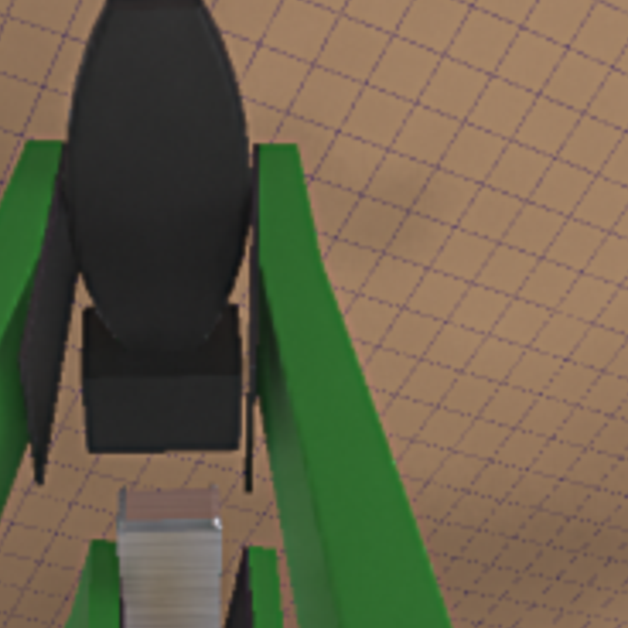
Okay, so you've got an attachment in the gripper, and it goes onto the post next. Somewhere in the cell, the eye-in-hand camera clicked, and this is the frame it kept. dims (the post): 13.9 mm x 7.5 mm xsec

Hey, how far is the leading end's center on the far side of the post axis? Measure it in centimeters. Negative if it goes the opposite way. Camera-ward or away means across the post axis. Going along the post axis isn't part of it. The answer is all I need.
-0.1
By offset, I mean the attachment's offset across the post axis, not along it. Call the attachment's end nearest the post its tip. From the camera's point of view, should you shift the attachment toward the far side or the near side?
The far side
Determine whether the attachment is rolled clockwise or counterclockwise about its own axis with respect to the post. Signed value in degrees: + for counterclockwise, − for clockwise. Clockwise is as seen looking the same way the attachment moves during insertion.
0
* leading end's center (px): (163, 417)
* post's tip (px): (168, 504)
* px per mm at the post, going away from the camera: 5.8
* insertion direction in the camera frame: [0.03, 0.77, 0.63]
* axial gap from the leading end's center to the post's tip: 1.8 cm
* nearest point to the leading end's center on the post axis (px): (165, 412)
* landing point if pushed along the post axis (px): (166, 509)
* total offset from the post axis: 0.1 cm
